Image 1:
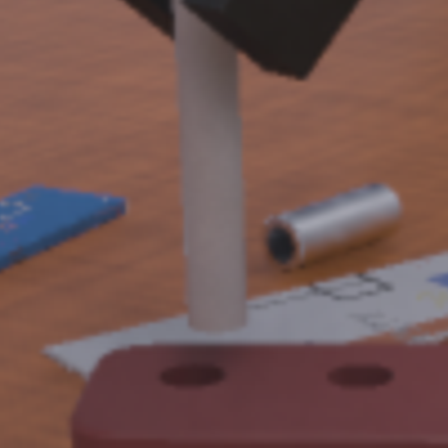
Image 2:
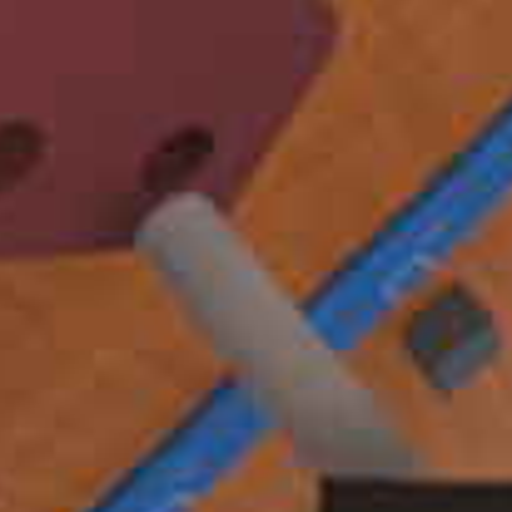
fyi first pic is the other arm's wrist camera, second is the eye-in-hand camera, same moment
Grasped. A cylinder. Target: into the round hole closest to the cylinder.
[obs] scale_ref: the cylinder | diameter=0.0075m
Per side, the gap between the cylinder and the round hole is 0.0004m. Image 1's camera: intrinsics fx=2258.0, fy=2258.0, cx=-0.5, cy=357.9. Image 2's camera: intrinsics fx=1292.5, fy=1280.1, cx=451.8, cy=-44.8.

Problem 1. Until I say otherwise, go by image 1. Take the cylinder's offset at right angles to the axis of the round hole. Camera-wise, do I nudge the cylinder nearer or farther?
nearer
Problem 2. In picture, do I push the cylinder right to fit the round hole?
No
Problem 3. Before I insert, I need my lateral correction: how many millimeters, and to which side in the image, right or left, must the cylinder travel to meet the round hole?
3.4 mm, left
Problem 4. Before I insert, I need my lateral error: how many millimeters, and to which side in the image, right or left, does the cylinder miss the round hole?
3.4 mm, right
